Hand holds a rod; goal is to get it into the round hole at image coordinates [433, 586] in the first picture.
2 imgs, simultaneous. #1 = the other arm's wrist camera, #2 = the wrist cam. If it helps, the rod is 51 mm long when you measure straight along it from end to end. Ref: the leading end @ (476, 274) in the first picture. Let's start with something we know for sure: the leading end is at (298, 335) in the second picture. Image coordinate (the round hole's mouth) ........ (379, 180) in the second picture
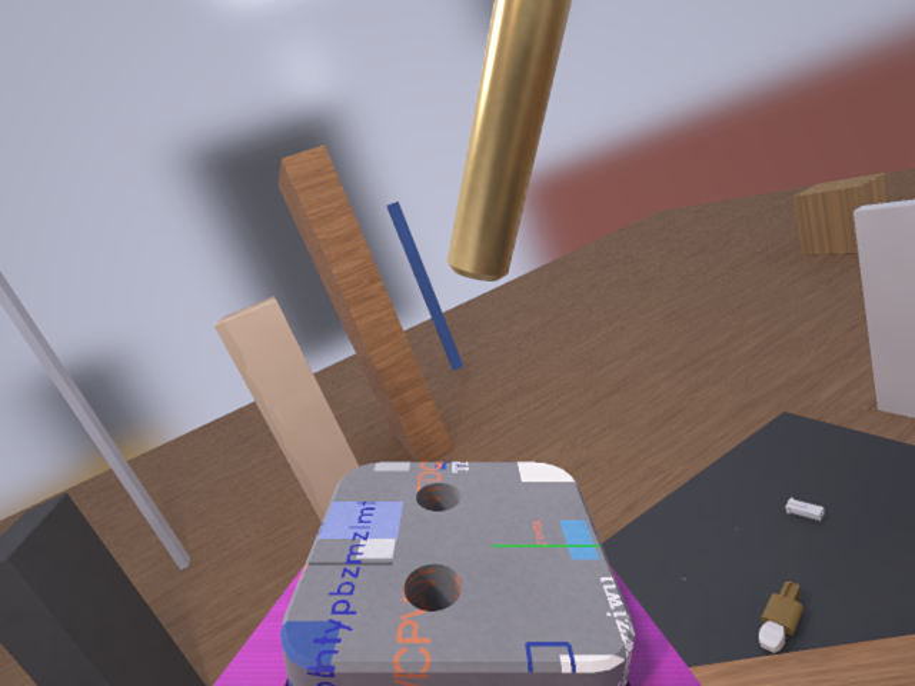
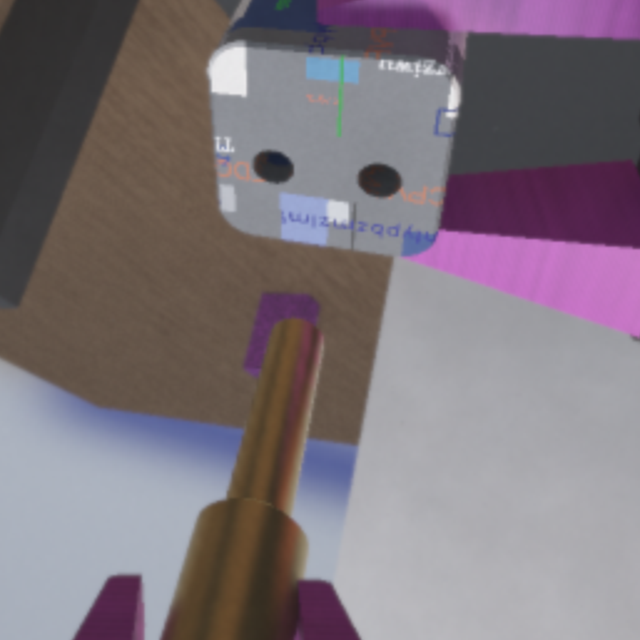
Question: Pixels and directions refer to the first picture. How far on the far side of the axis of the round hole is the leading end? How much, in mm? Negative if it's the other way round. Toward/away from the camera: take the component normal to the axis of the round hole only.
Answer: 5.2
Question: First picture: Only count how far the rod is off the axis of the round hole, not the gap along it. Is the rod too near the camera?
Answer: No
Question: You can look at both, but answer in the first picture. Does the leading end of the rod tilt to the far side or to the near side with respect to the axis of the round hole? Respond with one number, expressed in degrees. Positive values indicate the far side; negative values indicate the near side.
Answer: 3
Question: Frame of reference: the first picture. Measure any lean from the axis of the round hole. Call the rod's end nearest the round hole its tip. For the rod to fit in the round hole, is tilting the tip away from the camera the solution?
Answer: No
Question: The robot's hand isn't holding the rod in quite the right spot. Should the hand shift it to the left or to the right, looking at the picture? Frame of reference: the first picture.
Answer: It should shift it to the left.
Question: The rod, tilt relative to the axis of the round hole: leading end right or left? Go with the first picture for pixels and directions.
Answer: Left
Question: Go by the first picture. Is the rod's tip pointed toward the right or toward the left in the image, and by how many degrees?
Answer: Toward the left, 11°
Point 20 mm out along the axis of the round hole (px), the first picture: (429, 436)
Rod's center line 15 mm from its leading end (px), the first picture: (509, 116)
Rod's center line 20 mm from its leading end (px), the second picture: (268, 465)
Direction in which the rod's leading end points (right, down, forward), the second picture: [0.24, -0.50, 0.83]
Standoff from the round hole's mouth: 35.9 mm
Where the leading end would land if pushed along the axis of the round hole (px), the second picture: (346, 152)
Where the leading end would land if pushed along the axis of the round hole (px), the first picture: (472, 552)
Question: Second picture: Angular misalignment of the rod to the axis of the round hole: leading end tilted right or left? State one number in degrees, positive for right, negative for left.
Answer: -2
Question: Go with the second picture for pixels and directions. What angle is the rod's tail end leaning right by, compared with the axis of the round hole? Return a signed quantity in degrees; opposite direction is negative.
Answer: 2
